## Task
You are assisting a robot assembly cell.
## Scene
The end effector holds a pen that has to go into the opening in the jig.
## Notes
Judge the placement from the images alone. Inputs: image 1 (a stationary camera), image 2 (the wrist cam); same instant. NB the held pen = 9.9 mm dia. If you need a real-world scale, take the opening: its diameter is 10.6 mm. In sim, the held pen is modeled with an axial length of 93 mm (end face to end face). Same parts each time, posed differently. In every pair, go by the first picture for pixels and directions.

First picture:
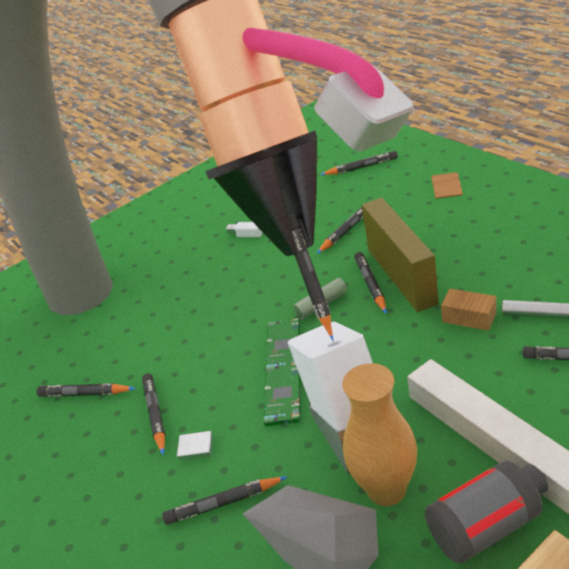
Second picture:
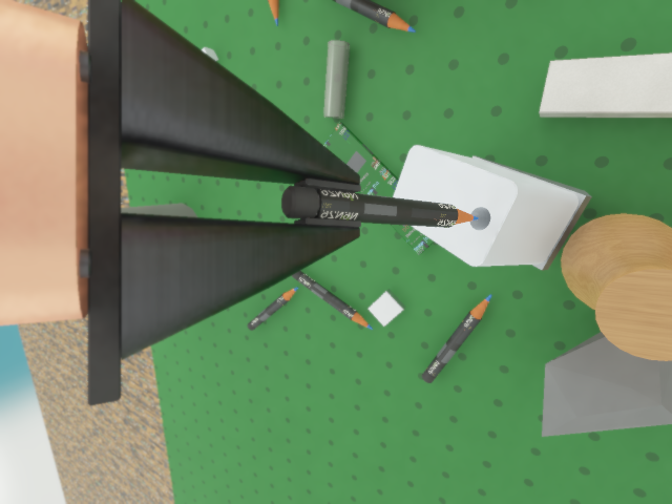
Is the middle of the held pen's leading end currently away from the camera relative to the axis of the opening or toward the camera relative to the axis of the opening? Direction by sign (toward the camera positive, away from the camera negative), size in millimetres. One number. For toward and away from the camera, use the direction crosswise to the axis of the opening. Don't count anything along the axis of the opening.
0

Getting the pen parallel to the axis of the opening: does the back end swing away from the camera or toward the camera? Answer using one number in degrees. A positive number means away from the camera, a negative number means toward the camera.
0

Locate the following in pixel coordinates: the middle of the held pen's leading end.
(333,341)

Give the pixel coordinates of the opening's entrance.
(334,343)

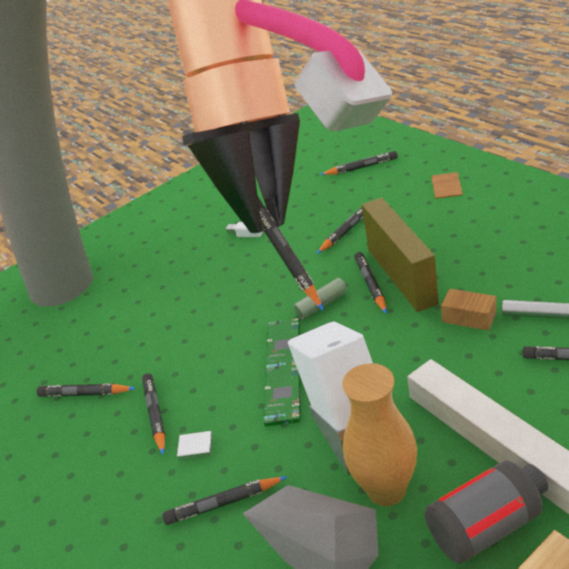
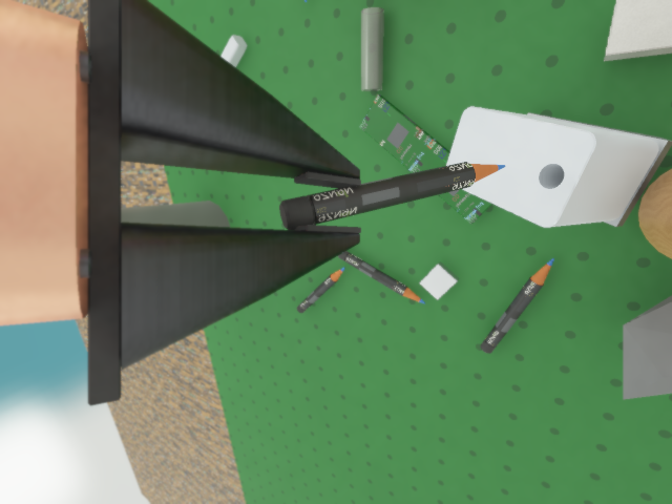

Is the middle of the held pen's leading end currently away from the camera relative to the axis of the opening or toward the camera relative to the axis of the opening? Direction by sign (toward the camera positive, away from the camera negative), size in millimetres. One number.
-6

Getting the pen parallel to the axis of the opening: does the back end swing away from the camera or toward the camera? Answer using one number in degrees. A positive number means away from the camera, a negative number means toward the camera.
0

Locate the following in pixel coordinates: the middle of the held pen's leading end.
(322,309)

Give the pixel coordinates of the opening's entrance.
(334,343)

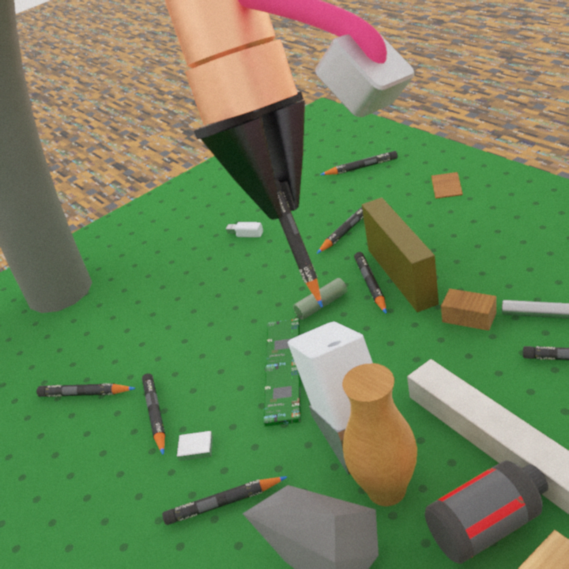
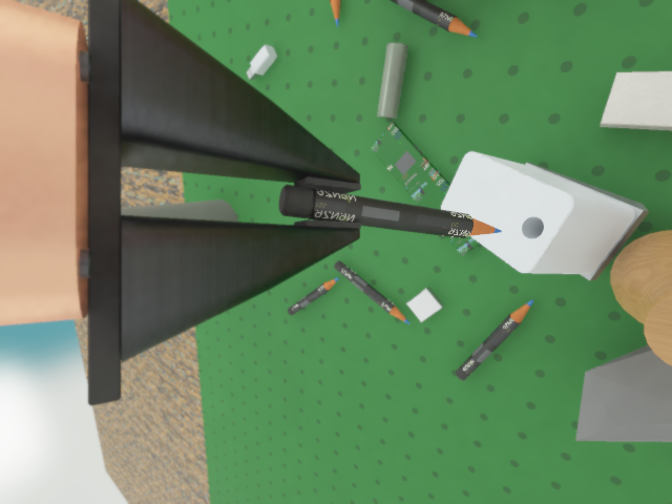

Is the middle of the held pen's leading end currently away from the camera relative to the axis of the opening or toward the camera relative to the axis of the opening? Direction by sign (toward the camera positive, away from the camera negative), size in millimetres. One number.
6

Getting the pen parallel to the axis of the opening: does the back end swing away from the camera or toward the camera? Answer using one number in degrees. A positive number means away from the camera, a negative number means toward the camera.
-5

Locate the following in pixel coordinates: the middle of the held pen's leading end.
(321,307)

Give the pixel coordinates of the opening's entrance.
(334,343)
